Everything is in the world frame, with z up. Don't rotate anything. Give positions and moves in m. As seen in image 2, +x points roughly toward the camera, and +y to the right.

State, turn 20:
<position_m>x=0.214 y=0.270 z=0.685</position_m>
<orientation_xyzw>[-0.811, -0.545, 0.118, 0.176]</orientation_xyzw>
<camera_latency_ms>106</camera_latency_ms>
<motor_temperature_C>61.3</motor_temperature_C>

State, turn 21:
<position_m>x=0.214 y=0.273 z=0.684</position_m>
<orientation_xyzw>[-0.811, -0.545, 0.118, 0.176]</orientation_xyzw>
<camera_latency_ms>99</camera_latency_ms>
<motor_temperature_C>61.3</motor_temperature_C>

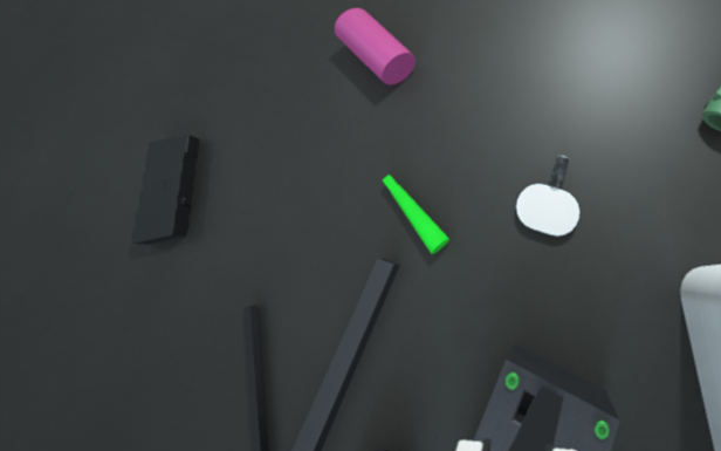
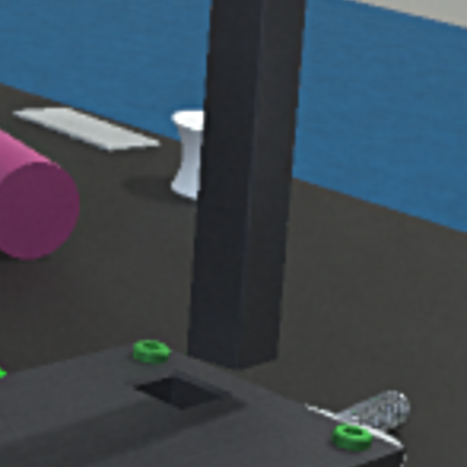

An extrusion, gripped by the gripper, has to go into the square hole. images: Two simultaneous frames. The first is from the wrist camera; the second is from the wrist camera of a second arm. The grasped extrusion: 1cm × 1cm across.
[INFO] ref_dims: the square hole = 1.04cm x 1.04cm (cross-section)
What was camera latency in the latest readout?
99 ms

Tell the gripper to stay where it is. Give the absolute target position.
x=0.214 y=0.273 z=0.684
